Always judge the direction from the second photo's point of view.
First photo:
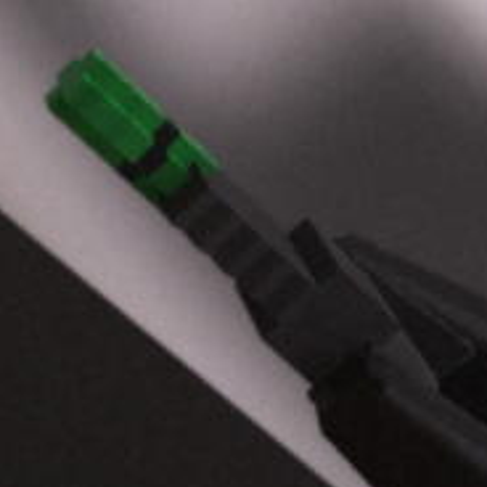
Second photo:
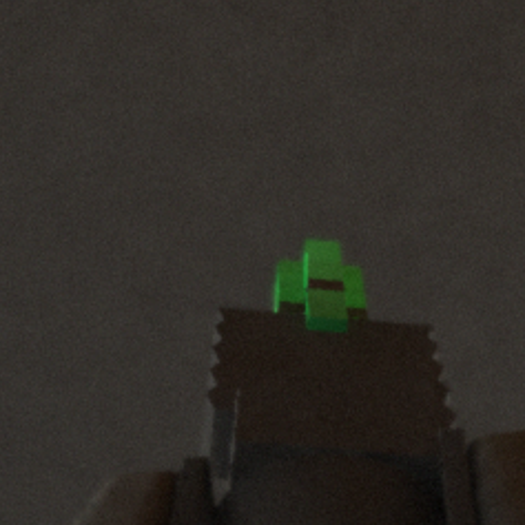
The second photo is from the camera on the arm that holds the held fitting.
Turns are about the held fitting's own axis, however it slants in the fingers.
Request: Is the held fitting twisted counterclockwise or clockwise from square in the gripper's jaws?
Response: clockwise

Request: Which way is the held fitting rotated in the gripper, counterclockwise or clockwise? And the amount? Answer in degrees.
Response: 13° clockwise
